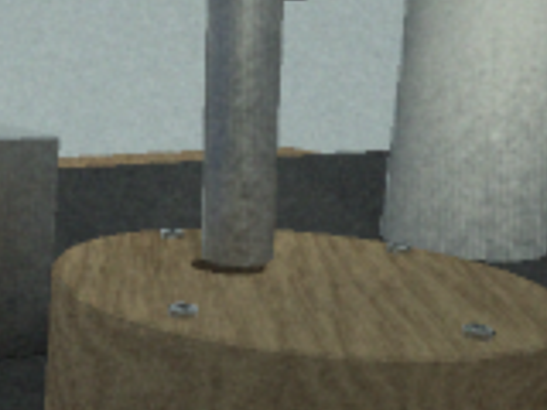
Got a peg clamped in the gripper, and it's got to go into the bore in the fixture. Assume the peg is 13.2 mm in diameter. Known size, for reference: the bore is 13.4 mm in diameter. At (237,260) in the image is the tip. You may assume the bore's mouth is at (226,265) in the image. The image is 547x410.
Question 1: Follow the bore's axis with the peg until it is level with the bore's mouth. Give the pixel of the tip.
(236,267)
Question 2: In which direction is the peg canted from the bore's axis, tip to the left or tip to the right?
Right
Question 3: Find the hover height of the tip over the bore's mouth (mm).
1
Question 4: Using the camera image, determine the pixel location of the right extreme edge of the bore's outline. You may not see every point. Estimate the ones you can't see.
(263,268)
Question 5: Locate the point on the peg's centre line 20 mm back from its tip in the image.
(240,154)
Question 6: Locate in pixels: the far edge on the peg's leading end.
(237,251)
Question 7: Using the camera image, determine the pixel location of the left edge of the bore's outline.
(190,262)
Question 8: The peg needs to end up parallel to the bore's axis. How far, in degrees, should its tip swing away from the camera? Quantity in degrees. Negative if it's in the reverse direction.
-4
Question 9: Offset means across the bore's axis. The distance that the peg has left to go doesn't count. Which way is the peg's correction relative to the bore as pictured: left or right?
Left
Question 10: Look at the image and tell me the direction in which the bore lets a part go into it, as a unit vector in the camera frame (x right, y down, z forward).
[-0.04, 0.97, 0.23]
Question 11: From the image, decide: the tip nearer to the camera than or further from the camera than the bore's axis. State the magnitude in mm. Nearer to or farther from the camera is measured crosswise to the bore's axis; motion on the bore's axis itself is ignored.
Can't tell exactly from this view: somewhere between 11 mm nearer and 1 mm further. A closer look or another angle would help.
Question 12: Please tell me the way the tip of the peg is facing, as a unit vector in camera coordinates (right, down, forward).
[0.03, 0.96, 0.28]
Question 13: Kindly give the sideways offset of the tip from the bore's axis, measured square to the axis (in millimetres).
2
